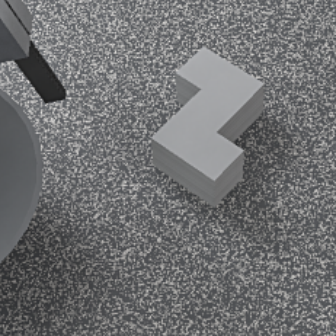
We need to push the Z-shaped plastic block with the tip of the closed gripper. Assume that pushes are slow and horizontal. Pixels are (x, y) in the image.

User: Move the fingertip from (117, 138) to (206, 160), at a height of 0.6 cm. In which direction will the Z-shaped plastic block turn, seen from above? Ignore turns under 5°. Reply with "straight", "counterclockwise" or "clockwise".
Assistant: counterclockwise
